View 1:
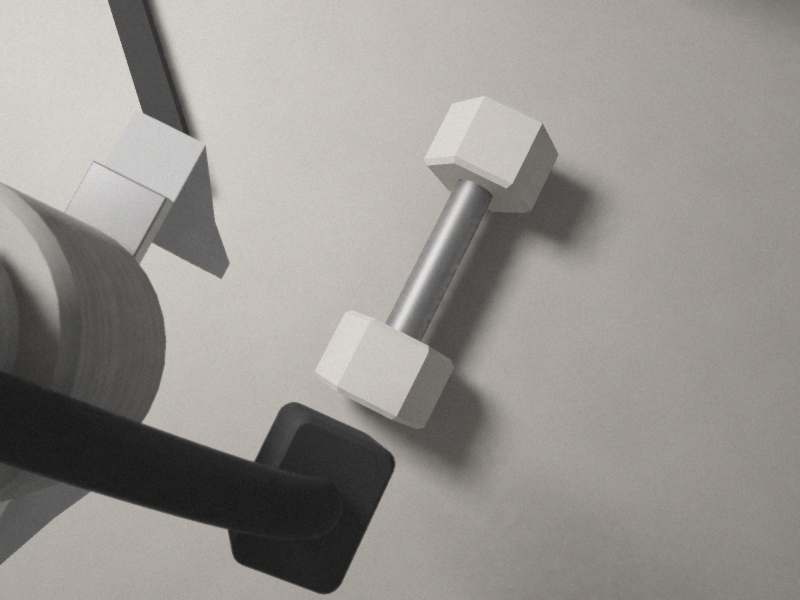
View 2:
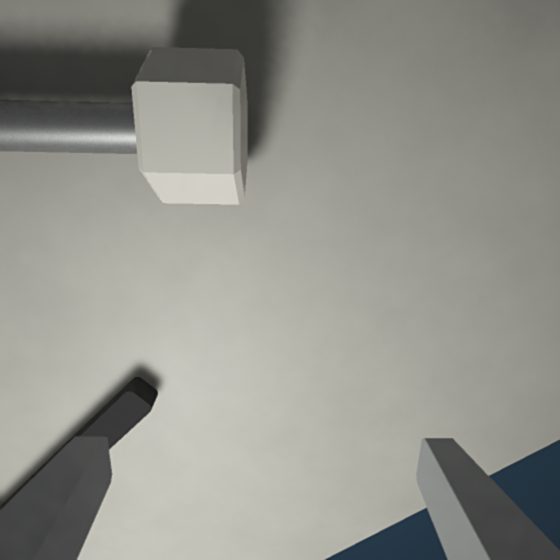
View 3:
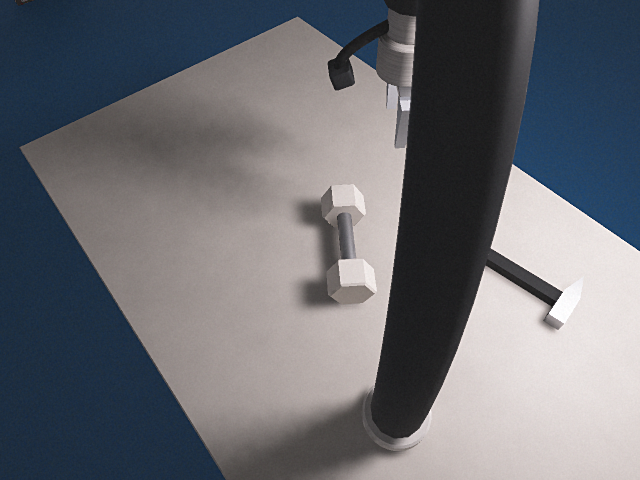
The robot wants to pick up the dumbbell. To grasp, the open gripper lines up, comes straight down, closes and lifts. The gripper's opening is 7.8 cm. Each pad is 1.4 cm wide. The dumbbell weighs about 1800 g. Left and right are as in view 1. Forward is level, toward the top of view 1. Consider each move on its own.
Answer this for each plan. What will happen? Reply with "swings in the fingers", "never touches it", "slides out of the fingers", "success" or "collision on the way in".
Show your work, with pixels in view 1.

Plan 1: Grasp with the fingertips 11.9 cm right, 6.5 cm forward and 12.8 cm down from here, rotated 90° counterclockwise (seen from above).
Open fingertips: (380, 225) and (498, 283)
Their height above the table: 4.0 cm
Way in: clear.
The fingers overlap it by 0.4 cm from their tips.
They meet a corner or a slope.
That's too steep for friction to hold.
Answer: slides out of the fingers

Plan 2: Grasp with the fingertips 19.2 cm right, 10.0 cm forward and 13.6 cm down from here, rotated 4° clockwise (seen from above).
Open fingertips: (526, 253) and (589, 146)
Their height above the table: 3.2 cm
Way in: clear.
Between the pads: nothing. They close 0.4 cm to the side of it.
Answer: never touches it
